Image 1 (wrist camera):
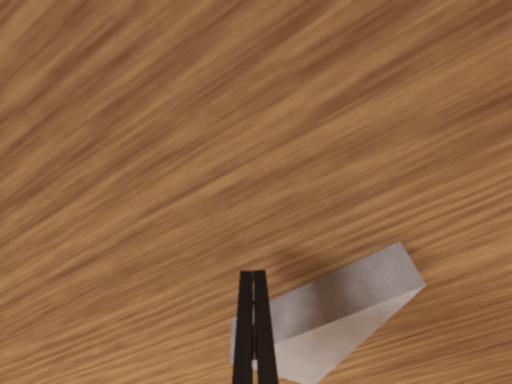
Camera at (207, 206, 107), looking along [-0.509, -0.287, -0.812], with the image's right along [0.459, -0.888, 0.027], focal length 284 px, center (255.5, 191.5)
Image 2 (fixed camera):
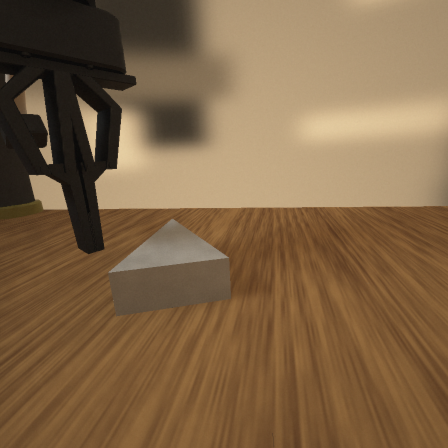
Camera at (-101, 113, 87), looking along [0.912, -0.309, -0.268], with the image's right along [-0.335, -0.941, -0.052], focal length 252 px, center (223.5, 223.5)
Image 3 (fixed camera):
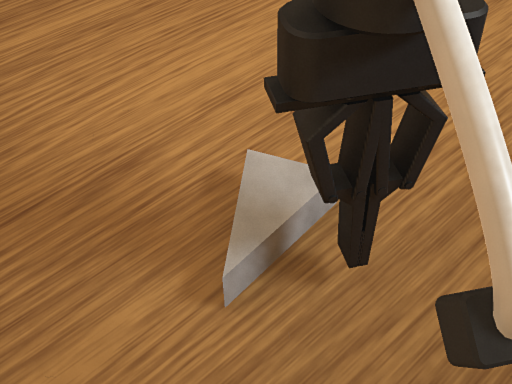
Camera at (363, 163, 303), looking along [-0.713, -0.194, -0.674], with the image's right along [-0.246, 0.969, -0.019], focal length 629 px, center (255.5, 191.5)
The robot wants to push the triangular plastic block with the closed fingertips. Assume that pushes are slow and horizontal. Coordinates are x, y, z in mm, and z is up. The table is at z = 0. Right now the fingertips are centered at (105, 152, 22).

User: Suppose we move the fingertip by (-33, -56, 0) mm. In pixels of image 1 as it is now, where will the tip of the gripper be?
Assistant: (311, 341)

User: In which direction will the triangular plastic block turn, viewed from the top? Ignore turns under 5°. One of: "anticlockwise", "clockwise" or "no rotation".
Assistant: no rotation
